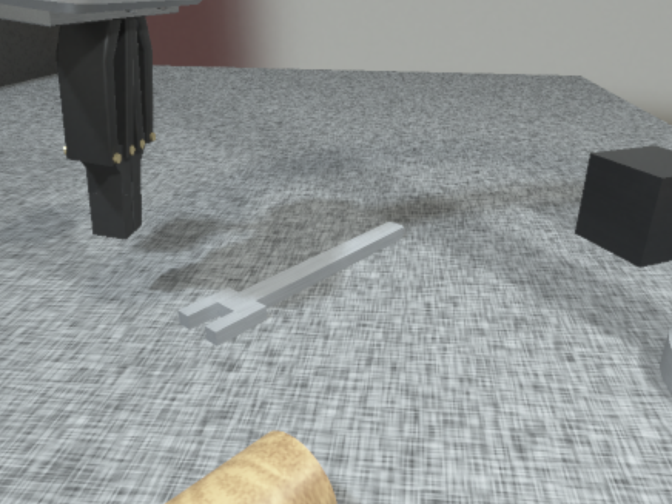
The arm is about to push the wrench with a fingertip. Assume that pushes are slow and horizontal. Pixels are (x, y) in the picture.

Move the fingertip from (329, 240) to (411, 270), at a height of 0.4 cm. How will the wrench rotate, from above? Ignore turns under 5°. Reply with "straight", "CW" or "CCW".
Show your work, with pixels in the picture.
In the picture, it goes mostly right.
The center of mass is at (305, 274).
The push's line passes above the center of mass.
Pushing right, above the center of mass, turns it clockwise.
Answer: CW
